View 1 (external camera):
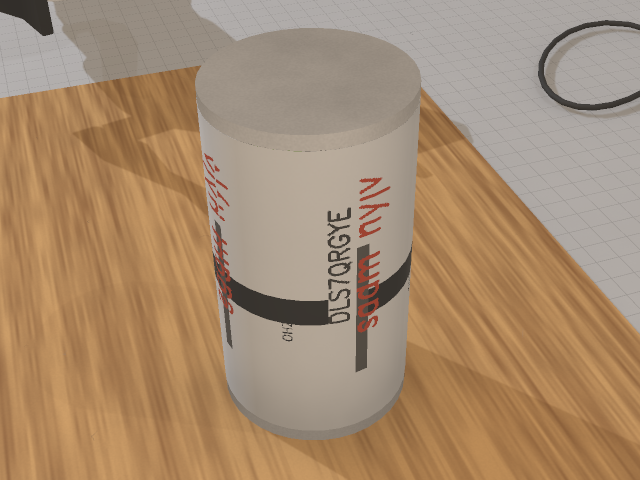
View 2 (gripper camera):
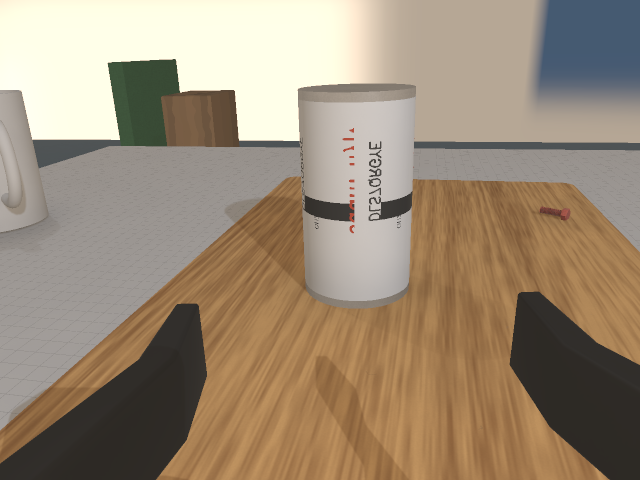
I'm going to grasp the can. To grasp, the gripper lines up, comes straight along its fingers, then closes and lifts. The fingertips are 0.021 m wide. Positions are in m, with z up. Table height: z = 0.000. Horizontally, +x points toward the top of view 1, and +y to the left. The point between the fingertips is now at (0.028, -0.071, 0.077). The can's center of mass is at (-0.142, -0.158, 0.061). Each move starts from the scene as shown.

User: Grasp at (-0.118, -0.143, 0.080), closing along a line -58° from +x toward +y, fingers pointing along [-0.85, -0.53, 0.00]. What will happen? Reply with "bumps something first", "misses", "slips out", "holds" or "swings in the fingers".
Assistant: slips out

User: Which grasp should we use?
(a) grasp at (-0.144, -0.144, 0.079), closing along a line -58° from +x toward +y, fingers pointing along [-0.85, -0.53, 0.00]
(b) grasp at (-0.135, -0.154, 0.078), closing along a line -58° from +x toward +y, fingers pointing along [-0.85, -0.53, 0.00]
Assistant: (b)

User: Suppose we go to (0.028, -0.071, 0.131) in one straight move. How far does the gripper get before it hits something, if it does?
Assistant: All the way

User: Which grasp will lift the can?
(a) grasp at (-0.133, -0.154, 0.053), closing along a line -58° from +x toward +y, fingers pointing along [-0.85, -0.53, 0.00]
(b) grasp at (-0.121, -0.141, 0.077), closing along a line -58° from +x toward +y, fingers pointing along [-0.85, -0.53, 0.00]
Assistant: (a)

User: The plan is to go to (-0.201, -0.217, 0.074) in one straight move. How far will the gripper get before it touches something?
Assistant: About 0.164 m
